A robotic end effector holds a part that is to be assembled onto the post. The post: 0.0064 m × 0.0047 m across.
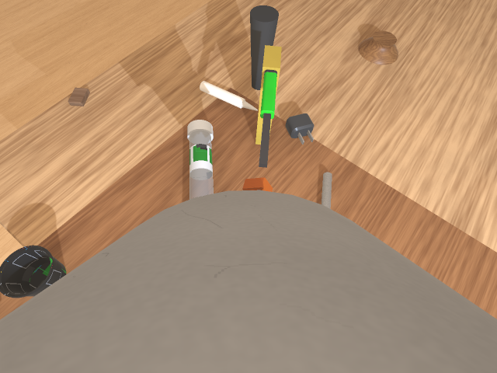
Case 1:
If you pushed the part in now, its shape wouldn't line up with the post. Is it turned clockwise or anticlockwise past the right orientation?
It's turned anticlockwise past it.

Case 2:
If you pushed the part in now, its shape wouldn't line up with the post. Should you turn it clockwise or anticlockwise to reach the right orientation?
Turn it clockwise.

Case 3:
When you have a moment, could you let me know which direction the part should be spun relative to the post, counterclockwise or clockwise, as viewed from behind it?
Clockwise

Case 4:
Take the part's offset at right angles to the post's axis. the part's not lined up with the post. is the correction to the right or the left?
to the right

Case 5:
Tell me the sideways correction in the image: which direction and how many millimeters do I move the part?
Right, 1.8 mm

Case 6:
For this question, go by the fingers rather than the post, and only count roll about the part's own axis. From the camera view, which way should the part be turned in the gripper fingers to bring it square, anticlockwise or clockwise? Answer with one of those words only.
clockwise

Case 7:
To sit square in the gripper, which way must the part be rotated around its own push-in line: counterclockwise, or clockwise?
It must be rotated clockwise, by 30.0 degrees.

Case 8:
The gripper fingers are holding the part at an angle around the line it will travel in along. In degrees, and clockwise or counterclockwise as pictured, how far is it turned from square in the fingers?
30.0 degrees, counterclockwise

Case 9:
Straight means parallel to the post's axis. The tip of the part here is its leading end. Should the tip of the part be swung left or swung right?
It should be swung left.

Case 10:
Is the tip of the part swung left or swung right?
It's swung right.

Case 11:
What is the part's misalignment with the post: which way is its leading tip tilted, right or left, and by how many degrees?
Right, 8.1 degrees
